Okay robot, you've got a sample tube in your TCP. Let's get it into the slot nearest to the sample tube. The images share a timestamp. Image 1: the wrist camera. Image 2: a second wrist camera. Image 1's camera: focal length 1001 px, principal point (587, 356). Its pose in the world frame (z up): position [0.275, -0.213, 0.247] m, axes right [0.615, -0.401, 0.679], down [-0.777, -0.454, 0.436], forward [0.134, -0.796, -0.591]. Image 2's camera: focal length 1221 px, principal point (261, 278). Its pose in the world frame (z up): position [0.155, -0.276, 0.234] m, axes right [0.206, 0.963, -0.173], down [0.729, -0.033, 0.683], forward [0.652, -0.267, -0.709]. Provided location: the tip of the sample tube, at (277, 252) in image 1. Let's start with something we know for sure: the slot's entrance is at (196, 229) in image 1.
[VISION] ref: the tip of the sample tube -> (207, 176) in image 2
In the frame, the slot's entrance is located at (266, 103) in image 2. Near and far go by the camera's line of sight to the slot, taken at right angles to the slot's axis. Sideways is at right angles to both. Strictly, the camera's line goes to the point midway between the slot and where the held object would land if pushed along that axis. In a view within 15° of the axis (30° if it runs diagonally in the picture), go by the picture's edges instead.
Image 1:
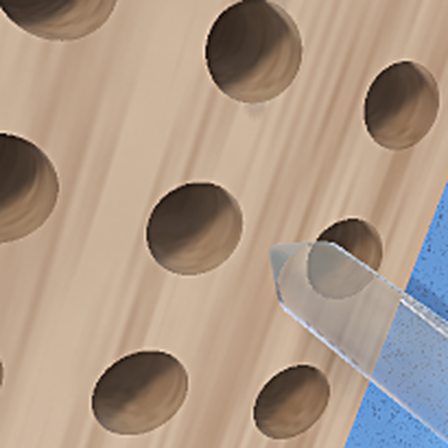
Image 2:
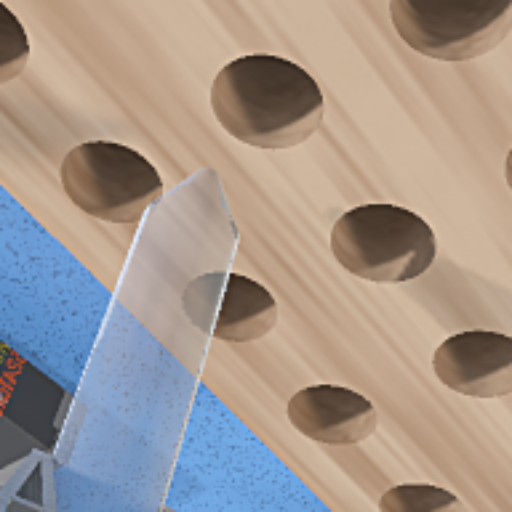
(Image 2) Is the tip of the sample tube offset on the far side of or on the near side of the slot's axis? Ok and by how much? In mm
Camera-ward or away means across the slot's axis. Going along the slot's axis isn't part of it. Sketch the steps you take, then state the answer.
Image 2: leading end at (207, 176), slot at (266, 103)
Image 1: leading end at (277, 252), slot at (196, 229)
Let g be the gap along the axis, d the offset away from image 2's camera, and s the offset to the right in image 2
s ≈ -6.1 mm
In image 2 it looks 15.3 mm out along the axis: 0.6 g + 0.8 d + 0.02 s = 15.3
In image 1 it looks -6.8 mm across the axis (down is positive): -0.9 d - 0.43 s = -6.8
Solving: g = 11.7 mm, d = 10.5 mm
Answer: 10.5 mm to the far side
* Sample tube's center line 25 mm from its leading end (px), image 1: (341, 300)
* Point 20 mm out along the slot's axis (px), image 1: (242, 266)
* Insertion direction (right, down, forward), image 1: [-0.68, -0.44, 0.59]
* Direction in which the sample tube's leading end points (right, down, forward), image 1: [-0.68, -0.44, 0.59]
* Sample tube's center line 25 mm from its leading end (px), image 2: (176, 272)
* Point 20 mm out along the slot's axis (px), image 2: (246, 173)
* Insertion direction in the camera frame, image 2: [0.17, -0.68, 0.71]
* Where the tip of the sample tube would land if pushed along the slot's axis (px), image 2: (220, 137)
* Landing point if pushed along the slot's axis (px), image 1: (250, 231)
